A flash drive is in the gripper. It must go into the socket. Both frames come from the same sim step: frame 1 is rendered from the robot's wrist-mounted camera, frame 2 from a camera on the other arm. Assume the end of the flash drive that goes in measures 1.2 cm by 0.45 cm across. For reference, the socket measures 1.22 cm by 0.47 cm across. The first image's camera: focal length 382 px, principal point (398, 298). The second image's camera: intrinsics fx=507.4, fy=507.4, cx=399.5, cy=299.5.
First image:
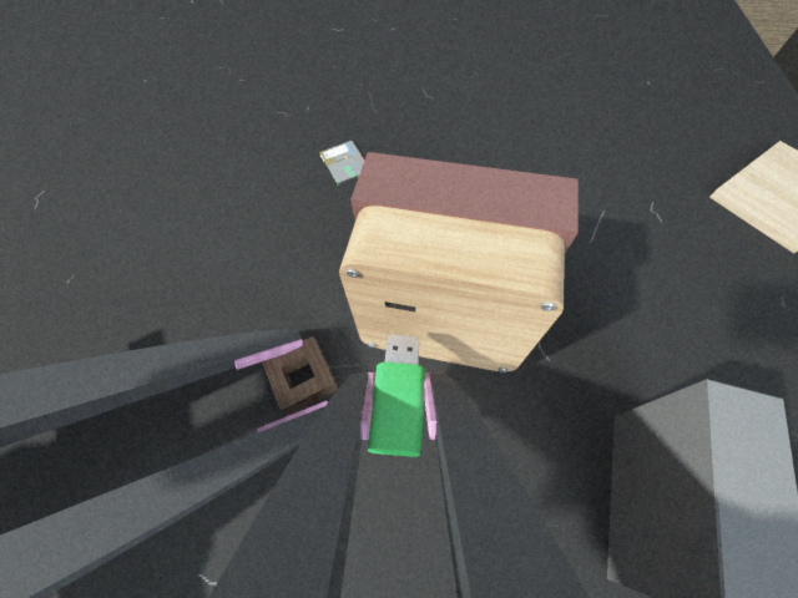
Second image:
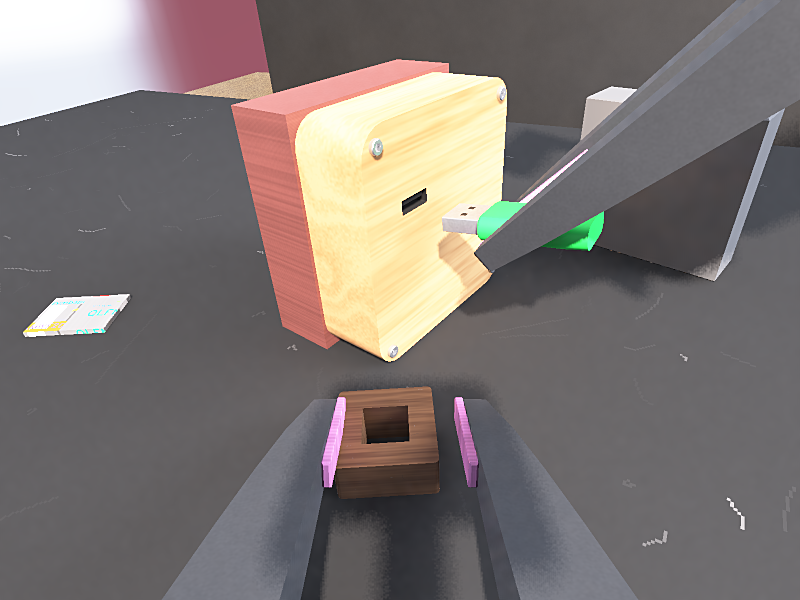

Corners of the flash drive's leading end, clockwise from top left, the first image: (387, 333), (419, 336), (419, 341), (387, 339)
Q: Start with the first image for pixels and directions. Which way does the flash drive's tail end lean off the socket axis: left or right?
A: Right
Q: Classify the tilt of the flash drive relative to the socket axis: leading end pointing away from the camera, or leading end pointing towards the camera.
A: Away
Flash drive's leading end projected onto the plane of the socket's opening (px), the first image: (409, 312)
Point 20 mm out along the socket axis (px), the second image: (471, 216)
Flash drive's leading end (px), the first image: (403, 337)
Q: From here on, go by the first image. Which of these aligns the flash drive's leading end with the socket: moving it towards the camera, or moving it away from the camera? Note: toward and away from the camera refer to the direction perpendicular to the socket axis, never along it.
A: Towards
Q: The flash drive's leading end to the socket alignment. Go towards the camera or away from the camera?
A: Towards
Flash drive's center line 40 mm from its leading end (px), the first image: (394, 448)
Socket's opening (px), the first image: (400, 306)
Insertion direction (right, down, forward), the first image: [0.21, -0.87, 0.45]
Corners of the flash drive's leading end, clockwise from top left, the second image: (441, 217), (459, 202), (460, 217), (442, 231)
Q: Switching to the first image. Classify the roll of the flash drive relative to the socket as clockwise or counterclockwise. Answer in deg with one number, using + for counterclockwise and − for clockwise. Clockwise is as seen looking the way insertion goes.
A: -2
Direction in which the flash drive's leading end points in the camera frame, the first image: [0.08, -0.83, 0.55]
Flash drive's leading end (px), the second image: (451, 217)
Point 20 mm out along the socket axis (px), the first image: (388, 355)
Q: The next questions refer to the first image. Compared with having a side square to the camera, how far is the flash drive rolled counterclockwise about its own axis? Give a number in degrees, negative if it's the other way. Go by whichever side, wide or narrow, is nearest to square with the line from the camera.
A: +1
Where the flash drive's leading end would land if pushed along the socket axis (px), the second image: (422, 209)
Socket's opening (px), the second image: (414, 201)
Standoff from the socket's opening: 10.7 mm
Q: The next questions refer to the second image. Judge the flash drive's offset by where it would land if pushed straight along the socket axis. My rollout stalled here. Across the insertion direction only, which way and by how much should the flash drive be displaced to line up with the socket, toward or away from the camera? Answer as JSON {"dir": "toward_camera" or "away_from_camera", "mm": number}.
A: {"dir": "toward_camera", "mm": 4.9}
